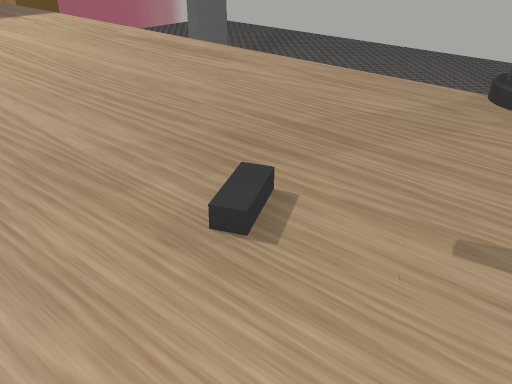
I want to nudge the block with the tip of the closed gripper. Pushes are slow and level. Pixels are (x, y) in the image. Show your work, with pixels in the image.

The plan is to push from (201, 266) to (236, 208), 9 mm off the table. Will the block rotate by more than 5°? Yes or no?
Center of mass: (244, 195)
The line of the push goes through the center of mass.
That leaves almost no lever to turn it.
Answer: No
